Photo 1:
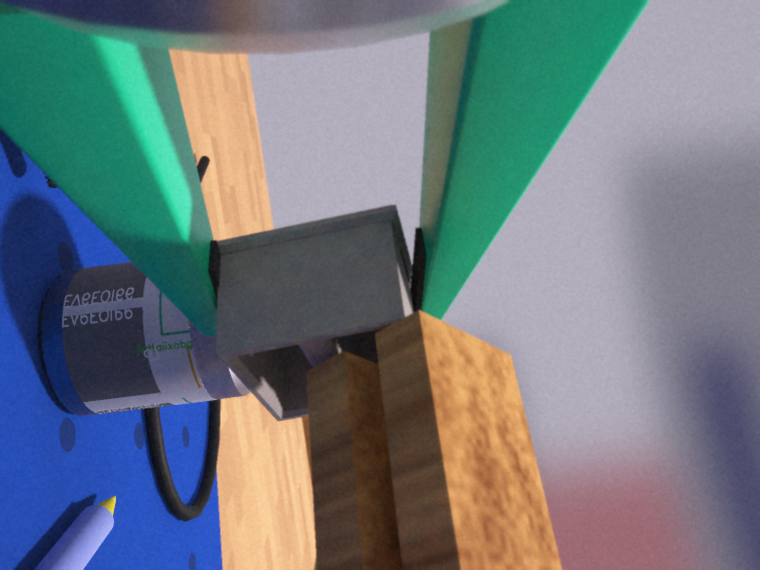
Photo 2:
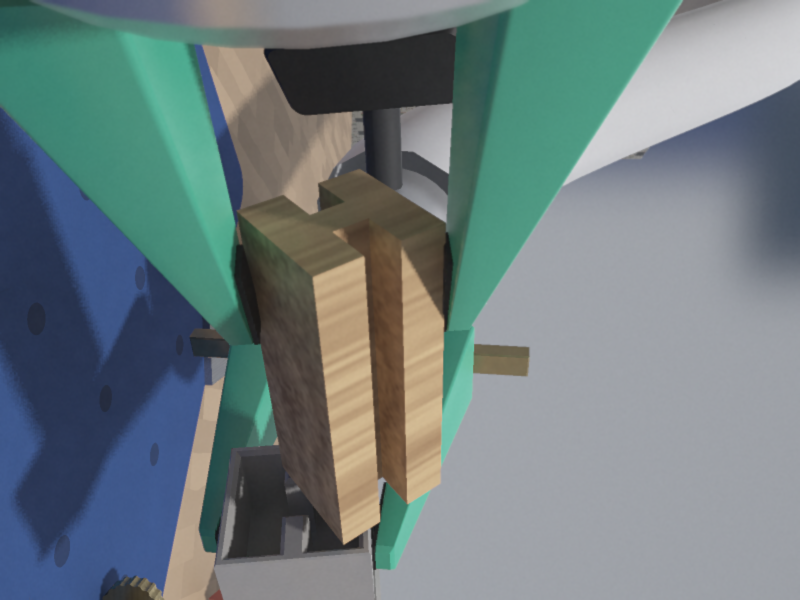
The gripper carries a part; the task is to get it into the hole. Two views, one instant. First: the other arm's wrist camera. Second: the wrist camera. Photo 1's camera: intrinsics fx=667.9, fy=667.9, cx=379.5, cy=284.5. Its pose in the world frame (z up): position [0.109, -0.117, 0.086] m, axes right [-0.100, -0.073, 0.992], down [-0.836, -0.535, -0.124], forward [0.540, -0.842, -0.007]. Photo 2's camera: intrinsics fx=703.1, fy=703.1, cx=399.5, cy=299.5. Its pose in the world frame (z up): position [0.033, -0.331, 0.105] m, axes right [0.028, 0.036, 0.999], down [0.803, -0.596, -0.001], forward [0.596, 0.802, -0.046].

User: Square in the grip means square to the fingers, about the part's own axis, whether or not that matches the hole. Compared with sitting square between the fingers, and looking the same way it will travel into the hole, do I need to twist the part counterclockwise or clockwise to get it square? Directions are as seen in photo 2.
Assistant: clockwise
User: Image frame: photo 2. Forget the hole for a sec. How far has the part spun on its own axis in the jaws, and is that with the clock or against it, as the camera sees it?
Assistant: 32 degrees against the clock
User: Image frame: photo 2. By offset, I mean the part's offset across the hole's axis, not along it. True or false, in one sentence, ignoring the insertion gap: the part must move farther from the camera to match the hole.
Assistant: False, it must not move farther from the camera.
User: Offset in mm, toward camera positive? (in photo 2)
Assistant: -2 mm
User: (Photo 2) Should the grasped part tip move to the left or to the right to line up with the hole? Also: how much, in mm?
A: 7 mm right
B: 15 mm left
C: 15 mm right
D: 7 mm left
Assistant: B
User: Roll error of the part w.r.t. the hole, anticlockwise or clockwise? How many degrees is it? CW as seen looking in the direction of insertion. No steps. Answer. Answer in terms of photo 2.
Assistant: anticlockwise, 32°
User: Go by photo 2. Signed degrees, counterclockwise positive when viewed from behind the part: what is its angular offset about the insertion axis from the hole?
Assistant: +32
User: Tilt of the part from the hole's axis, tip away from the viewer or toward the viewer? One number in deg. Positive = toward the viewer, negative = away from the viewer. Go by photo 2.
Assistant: 0
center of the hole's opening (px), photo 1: (333, 377)
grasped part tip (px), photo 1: (409, 362)
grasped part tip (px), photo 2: (360, 475)
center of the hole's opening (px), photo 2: (295, 496)
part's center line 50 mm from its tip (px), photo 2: (346, 300)
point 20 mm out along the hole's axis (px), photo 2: (285, 435)
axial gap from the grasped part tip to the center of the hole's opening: 2 mm
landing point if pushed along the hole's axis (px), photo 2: (360, 479)
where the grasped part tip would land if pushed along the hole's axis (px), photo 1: (408, 355)
